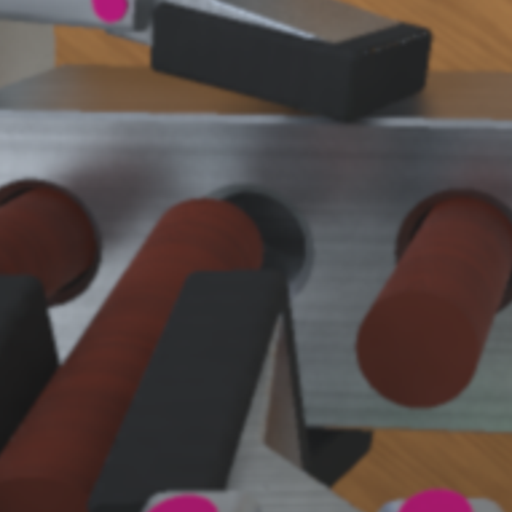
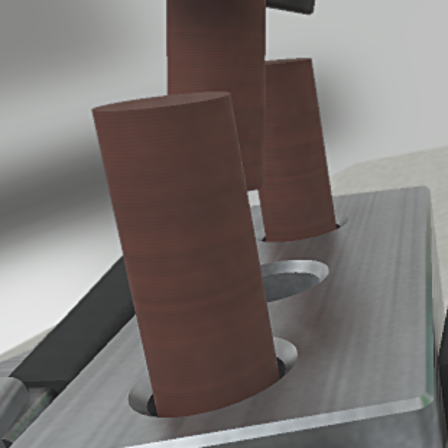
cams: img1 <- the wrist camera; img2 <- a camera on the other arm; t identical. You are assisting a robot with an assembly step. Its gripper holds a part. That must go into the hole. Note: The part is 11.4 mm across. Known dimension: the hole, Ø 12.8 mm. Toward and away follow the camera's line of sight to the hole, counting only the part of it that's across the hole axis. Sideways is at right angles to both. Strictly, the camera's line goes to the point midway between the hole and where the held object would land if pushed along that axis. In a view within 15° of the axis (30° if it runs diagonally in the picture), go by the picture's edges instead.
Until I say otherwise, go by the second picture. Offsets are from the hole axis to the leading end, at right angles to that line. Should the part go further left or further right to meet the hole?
right
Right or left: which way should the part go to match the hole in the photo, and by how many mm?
Right, 4.2 mm
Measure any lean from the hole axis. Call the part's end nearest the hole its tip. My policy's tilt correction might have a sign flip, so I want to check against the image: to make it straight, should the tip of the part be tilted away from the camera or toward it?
The tip should be tilted away from the camera.
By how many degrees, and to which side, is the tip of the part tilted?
9° to the left
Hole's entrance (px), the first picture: (247, 249)
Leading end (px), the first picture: (207, 248)
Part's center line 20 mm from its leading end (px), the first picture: (151, 349)
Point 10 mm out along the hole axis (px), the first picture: (217, 278)
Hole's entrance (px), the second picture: (269, 281)
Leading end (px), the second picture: (217, 186)
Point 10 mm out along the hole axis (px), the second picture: (257, 210)
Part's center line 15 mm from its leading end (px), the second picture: (217, 71)
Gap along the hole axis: 13.8 mm
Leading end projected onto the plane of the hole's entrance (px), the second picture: (234, 284)
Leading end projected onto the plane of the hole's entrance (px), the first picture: (249, 211)
